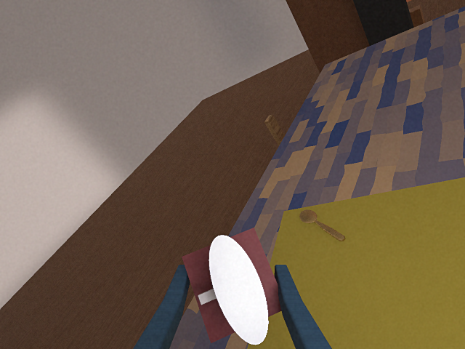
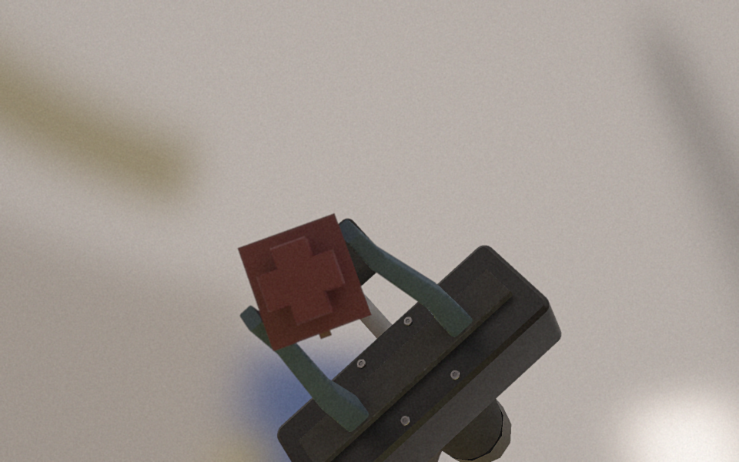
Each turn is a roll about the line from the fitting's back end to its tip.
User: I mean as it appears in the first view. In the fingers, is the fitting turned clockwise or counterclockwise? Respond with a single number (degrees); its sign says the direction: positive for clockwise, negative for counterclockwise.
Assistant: -22
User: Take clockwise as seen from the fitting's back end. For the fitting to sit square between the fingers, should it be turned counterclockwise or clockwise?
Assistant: Clockwise
